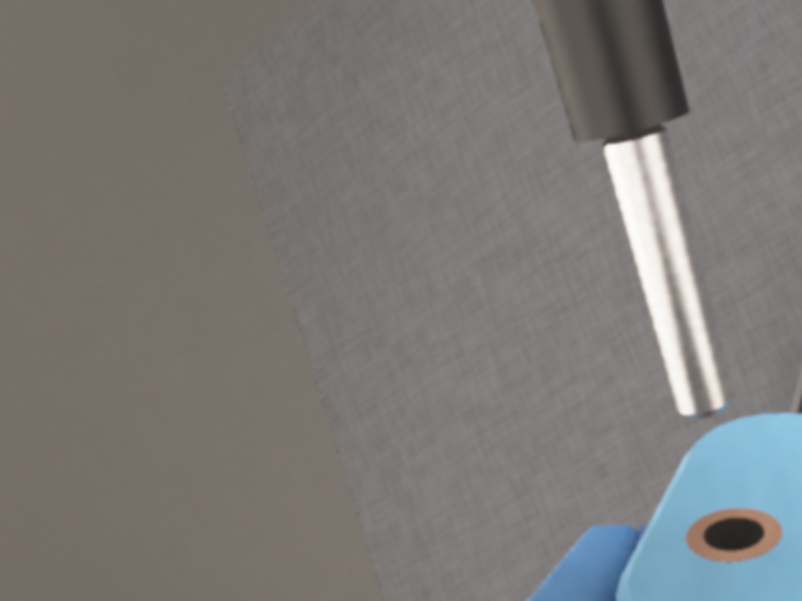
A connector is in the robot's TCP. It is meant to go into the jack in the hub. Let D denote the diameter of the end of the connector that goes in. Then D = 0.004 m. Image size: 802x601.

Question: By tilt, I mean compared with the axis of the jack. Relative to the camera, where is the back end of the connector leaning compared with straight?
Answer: Away from the camera
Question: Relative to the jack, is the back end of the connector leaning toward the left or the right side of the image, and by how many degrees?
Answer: Toward the left side, 8.5 degrees
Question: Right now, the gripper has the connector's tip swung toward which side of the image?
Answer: Right
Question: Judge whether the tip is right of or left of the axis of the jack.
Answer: left
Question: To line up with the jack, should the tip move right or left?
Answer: right
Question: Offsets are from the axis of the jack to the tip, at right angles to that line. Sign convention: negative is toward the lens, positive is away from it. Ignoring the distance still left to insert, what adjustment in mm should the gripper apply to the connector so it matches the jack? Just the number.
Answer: 1.3
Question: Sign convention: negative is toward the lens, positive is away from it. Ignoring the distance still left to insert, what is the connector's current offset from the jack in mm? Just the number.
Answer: -1.3
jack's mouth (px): (734, 534)
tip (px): (707, 410)
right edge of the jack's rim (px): (764, 531)
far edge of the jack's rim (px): (732, 517)
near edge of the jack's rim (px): (736, 551)
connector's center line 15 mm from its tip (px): (645, 178)
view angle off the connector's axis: 71.2 degrees
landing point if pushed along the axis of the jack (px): (722, 545)
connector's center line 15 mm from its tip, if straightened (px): (682, 179)
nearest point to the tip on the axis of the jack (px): (720, 400)
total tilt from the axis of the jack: 11.3 degrees
